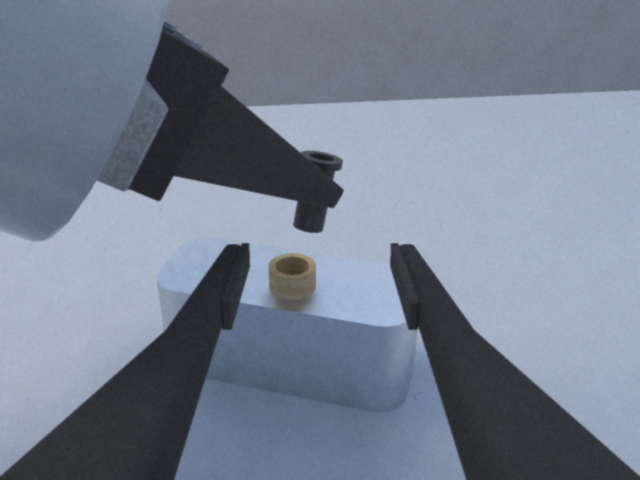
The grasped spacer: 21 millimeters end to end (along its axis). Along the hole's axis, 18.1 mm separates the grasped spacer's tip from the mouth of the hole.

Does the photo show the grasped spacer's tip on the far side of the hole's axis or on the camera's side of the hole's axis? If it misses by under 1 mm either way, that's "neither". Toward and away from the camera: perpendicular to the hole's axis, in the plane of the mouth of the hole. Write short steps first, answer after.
Tip at (308, 226), hole at (292, 265)
Gap along the axis ≈ 18.1 mm
Pushed straight in, it lands at (308, 280)
Its miss has a component of 15.0 px towards the camera
Scale that way ≈ 1.8 px/mm
Offset = 15.0 / 1.8 = 8.3 mm
Final answer: camera's side
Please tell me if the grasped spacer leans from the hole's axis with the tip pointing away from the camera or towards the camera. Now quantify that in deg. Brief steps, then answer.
If it were straight, the grasped spacer would be seen about 61° from end-on
It's seen about 70° from end-on
Its back end leans 70 - 61 = 9° away from the camera, so its tip points towards the camera
Final answer: towards, 9°
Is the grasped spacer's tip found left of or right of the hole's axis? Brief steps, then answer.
Tip at (308, 226), hole at (292, 265)
Gap along the axis ≈ 18.1 mm
Pushed straight in, it lands at (308, 280)
Its miss has a component of 15.8 px right
Scale that way ≈ 3.32 px/mm
Offset = 15.8 / 3.32 = 4.8 mm
Final answer: right
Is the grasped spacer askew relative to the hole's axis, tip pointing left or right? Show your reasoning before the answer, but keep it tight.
Tip at (308, 226)
20 mm back along its center line: (321, 159)
If it were straight, that would be at (308, 161)
The difference has a component of 13.6 px right
At about 3.71 px/mm, that's 13.6 / 3.71 = 3.7 mm
Its back end leans asin(3.7 / 20) = 11° that way, so its tip points left
Final answer: left
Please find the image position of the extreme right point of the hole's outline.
(309, 265)
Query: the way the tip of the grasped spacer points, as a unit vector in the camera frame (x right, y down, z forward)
[-0.19, 0.91, 0.38]
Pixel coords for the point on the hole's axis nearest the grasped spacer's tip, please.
(291, 213)
